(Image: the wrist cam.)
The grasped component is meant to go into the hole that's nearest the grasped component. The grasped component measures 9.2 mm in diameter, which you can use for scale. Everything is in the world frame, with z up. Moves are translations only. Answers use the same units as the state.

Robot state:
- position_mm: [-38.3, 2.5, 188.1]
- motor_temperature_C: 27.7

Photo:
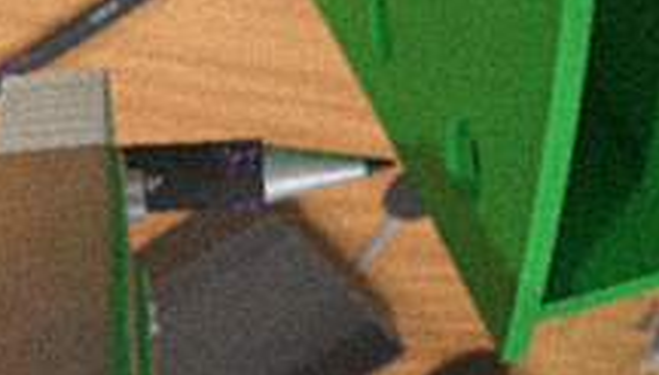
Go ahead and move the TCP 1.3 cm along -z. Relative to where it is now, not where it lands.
[0.0, 0.0, -13.0]
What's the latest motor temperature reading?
27.7 C
